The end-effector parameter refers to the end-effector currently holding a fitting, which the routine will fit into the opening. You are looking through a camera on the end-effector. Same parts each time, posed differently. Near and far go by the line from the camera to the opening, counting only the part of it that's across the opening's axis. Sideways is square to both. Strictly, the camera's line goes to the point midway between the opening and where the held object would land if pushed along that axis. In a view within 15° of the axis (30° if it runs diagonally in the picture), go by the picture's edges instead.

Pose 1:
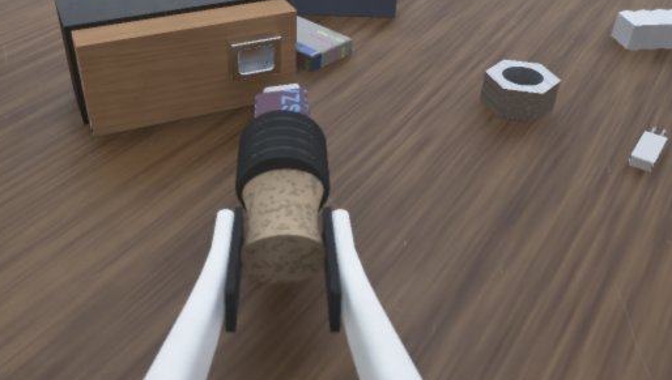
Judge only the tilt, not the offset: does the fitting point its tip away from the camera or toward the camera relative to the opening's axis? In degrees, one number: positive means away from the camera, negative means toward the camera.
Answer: 13

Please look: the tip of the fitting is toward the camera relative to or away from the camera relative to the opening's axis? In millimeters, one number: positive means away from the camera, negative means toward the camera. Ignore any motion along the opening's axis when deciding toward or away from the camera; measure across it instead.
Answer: -2.6

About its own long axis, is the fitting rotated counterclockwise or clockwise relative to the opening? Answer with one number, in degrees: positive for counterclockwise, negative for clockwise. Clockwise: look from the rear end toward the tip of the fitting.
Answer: 8
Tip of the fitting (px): [282, 95]
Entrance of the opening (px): [257, 59]

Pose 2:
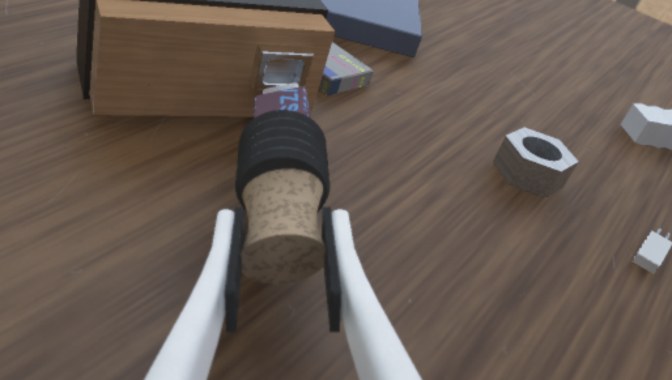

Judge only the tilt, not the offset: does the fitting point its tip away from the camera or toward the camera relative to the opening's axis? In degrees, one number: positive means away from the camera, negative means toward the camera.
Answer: 12

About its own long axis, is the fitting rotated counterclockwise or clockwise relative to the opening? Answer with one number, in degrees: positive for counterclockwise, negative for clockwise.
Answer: 26
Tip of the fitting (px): [282, 95]
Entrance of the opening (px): [283, 72]

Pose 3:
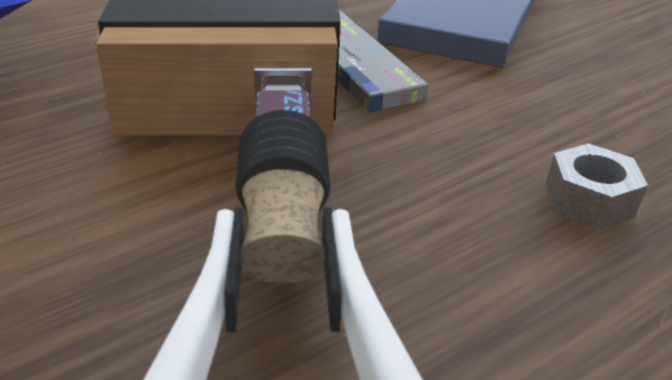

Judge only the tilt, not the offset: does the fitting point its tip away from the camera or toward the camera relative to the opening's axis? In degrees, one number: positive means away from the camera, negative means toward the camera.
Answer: 0

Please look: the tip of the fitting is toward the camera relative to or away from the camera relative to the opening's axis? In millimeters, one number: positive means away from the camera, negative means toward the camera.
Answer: 0.0

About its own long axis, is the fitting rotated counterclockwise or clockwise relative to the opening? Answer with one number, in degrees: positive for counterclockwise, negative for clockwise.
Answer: 0
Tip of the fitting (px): [282, 95]
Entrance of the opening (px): [282, 89]

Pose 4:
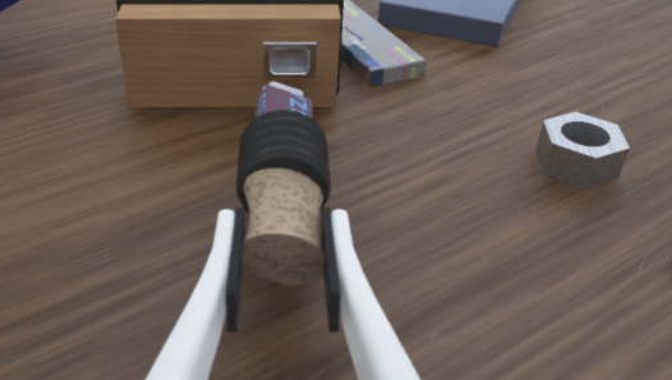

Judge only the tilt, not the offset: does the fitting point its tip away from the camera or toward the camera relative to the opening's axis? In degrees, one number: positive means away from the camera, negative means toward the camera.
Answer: 0

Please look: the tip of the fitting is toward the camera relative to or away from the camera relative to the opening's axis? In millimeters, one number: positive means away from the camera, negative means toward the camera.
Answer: 0.4

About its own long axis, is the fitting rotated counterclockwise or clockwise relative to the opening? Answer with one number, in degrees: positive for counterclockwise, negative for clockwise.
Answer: -21
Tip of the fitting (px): [283, 95]
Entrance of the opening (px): [289, 61]

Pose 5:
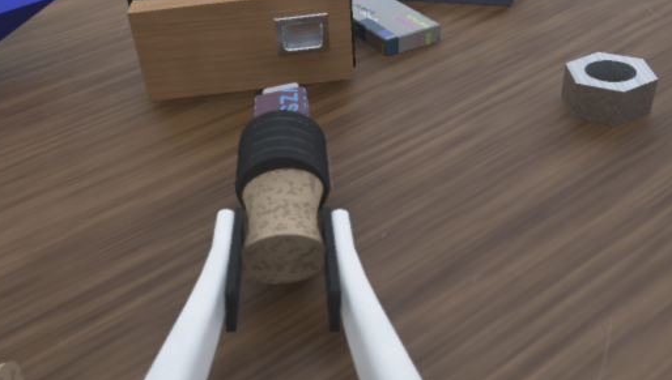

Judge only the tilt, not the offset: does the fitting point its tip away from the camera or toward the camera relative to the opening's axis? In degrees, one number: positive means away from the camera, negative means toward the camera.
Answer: -1

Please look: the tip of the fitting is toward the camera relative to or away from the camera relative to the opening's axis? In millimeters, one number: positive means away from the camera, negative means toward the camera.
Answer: 8.2

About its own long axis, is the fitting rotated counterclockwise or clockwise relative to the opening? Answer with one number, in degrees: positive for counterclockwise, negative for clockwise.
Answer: 7
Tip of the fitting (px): [282, 95]
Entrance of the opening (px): [302, 36]

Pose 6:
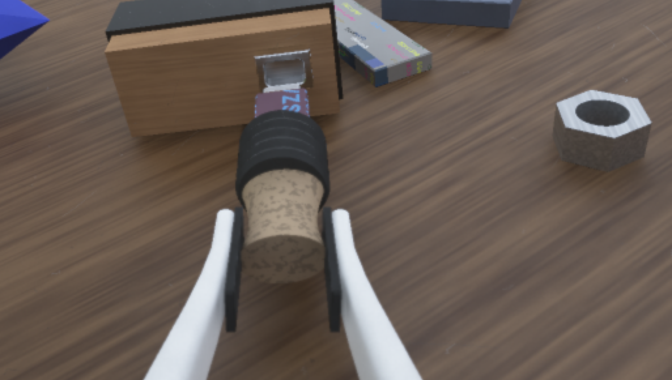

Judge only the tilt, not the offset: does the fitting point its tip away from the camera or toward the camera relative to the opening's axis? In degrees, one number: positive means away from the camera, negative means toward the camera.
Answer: 0

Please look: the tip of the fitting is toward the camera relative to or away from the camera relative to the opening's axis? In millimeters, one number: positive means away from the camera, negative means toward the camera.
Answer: 0.2

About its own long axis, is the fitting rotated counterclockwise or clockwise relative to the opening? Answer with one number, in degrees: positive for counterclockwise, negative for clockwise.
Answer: 0
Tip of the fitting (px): [282, 95]
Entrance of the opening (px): [284, 73]

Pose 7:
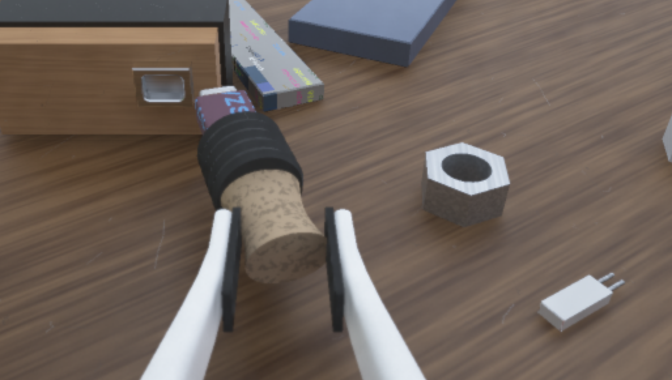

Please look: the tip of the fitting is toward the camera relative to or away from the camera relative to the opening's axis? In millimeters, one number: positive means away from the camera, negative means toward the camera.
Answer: -7.0

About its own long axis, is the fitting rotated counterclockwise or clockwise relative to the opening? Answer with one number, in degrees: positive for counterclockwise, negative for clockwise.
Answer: 0
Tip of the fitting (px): [217, 97]
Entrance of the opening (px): [162, 88]
